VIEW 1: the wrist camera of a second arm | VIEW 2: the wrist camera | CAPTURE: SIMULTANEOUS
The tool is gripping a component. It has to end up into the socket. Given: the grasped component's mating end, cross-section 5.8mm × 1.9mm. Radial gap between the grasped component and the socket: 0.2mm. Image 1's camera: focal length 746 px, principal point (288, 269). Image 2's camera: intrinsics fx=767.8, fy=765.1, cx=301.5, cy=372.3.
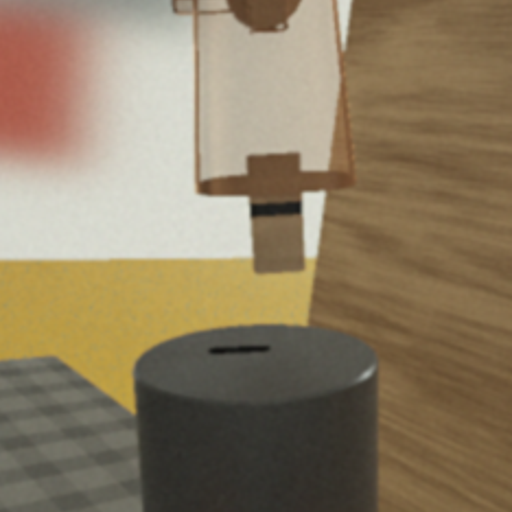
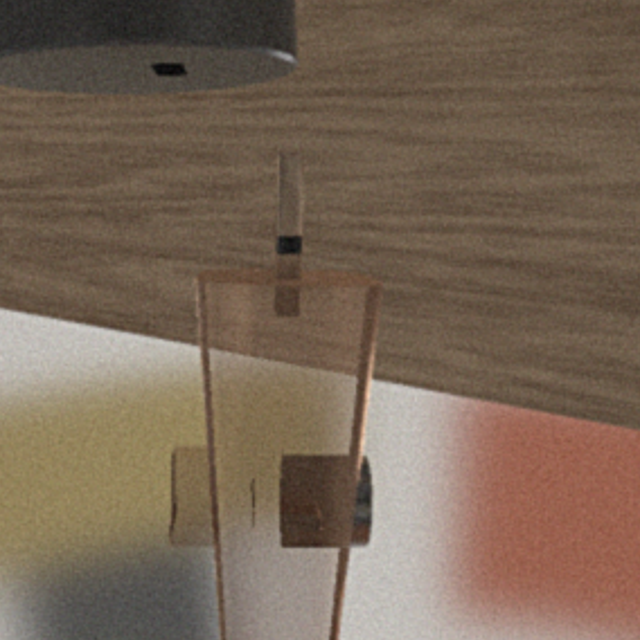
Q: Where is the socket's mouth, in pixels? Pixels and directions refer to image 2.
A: (169, 69)

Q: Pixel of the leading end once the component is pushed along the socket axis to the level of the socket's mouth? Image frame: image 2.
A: (286, 75)

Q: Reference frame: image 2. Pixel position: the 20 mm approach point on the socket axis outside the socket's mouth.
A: (190, 339)

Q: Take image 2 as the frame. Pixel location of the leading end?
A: (290, 155)

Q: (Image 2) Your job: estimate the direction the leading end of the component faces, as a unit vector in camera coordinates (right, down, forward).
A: [0.03, -0.98, -0.20]

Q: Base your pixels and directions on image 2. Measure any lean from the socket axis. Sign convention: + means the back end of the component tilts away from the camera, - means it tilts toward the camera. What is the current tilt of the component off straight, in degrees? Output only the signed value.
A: -2

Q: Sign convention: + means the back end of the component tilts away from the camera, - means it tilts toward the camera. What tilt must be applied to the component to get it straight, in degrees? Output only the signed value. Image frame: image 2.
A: +2

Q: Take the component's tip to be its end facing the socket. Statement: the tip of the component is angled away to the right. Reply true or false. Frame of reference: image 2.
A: true

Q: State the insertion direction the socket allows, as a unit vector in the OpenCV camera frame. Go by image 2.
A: [-0.04, -0.97, -0.23]

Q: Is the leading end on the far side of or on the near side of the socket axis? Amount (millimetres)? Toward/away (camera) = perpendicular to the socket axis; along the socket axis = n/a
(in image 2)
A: Far side, 4.5 mm

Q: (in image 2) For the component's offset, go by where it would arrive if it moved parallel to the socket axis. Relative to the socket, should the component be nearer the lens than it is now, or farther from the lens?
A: Nearer

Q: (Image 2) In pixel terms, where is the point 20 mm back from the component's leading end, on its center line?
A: (284, 395)

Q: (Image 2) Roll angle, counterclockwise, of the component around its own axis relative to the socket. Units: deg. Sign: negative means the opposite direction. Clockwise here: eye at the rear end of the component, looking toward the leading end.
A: 0

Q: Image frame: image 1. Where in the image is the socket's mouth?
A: (239, 349)

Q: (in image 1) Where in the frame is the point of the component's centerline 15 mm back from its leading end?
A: (271, 133)

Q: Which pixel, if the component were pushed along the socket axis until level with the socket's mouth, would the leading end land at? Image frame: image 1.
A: (281, 324)

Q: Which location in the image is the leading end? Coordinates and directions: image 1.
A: (279, 270)

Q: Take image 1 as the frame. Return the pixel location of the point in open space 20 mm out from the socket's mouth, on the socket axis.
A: (230, 147)
